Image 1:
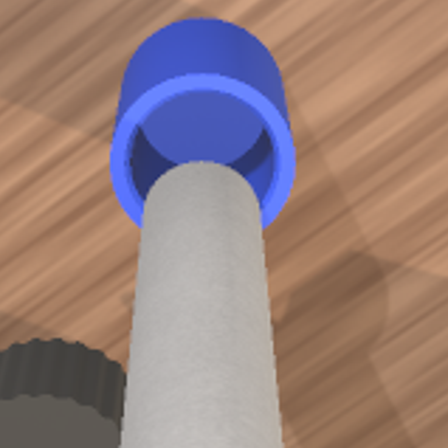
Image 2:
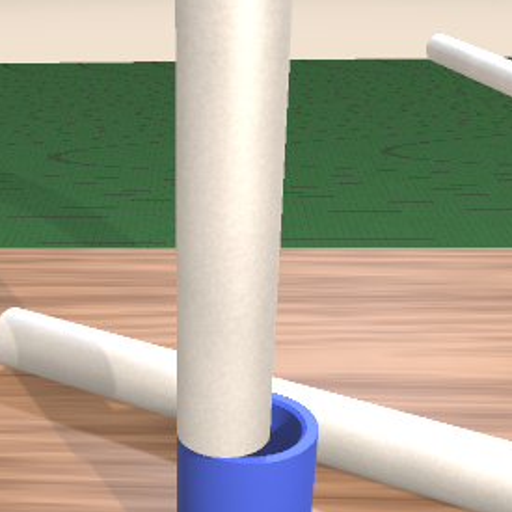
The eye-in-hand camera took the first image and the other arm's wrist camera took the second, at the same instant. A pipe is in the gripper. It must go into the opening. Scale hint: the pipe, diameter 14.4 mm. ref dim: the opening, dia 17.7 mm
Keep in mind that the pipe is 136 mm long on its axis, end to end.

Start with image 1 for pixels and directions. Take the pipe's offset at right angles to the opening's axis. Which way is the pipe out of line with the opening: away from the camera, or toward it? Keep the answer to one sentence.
It is out of line away from the camera.
